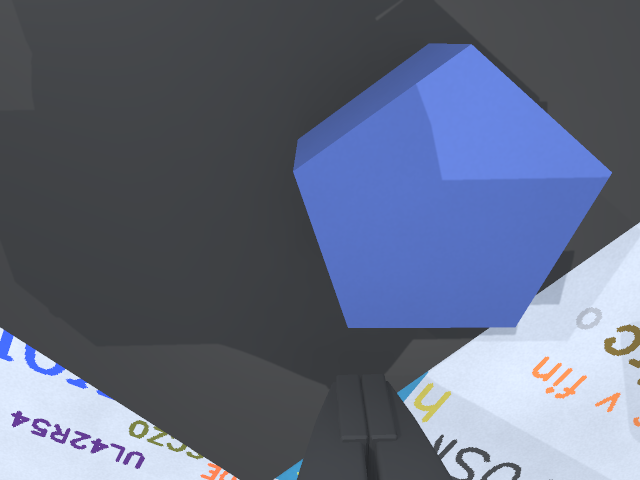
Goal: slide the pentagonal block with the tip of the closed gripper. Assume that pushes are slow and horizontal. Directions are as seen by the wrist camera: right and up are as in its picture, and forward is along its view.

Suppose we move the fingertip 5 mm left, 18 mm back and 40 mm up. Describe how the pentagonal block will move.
It slides, and turns clockwise by about 25° (seen from above).

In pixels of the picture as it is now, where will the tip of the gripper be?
(342, 246)

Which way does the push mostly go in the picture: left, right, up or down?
up
